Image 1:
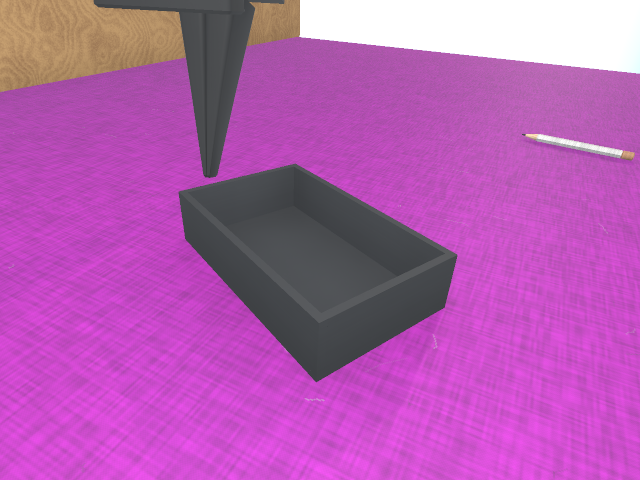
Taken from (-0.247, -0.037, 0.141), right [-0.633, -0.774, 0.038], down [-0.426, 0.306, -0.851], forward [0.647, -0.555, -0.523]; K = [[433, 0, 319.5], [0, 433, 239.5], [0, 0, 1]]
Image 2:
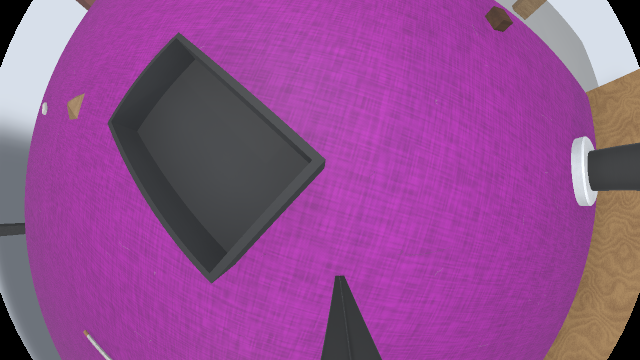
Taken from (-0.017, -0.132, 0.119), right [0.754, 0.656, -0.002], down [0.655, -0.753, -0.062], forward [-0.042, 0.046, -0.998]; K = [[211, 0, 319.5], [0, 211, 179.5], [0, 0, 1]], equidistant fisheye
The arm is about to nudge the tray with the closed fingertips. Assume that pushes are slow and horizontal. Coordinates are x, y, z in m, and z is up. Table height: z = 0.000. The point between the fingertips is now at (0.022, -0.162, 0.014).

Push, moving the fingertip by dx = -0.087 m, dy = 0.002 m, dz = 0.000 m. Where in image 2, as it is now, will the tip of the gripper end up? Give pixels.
(219, 172)

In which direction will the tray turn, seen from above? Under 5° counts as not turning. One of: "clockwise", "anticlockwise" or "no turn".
no turn
